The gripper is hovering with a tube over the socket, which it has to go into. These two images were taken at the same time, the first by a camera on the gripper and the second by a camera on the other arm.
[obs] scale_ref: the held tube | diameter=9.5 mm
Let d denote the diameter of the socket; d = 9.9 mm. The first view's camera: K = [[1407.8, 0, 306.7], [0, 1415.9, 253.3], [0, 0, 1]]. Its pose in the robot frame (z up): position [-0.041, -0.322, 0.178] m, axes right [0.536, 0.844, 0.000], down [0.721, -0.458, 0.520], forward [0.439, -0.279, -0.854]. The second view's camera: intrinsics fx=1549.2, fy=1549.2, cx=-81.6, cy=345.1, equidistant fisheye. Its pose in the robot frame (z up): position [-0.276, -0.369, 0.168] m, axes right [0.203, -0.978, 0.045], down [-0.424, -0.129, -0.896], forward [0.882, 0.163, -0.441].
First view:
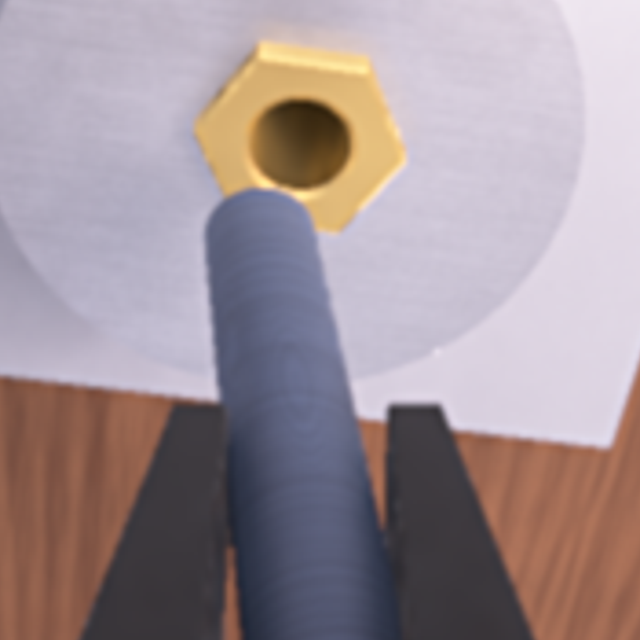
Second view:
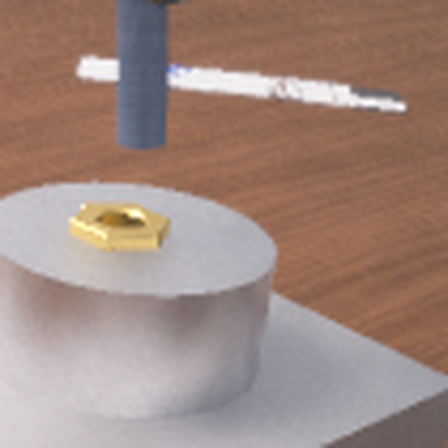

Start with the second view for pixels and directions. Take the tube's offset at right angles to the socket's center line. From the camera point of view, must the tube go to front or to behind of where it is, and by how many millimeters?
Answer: To behind, 2 mm
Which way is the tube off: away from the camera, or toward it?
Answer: toward
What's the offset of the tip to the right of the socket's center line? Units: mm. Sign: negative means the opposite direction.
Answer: 3
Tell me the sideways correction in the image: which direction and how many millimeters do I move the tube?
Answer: Left, 3 mm
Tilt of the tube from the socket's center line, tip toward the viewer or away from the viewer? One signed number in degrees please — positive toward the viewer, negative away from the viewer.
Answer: 3
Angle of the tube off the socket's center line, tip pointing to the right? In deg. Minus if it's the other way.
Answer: 5
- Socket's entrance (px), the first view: (300, 148)
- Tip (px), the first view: (259, 236)
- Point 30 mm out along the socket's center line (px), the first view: (298, 327)
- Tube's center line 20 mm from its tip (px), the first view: (281, 375)
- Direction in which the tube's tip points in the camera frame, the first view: [-0.11, -0.52, 0.85]
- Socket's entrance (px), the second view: (121, 218)
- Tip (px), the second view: (142, 142)
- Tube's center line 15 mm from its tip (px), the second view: (142, 66)
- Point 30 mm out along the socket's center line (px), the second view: (135, 72)
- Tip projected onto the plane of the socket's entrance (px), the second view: (133, 224)
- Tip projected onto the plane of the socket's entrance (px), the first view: (264, 145)
